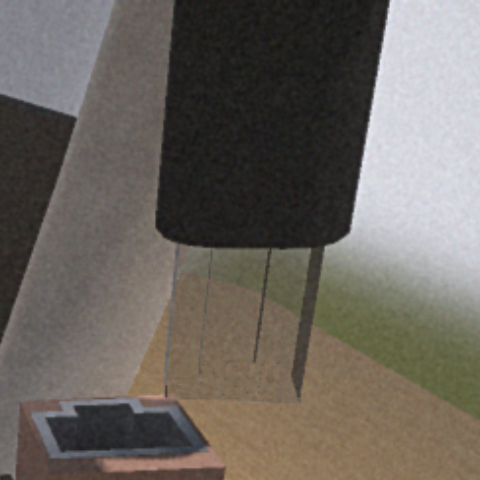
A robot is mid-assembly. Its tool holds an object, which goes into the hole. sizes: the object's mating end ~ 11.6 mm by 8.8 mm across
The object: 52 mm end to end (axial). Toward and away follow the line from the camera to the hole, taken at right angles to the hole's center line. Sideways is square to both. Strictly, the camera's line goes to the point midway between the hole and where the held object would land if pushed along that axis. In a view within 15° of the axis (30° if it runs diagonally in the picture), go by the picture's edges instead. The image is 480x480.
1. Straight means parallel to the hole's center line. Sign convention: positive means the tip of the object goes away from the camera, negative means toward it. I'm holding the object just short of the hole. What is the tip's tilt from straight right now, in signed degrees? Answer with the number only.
-2.6

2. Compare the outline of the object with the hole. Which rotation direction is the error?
Clockwise

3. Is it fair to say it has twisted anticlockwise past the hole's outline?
No

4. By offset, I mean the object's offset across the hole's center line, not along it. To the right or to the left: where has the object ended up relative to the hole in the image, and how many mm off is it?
To the right, 9.5 mm

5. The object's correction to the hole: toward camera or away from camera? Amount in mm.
Toward camera, 4.1 mm.

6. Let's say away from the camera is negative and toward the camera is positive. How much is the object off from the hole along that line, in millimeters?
-4.1 mm

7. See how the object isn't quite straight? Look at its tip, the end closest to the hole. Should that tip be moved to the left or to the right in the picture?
Left
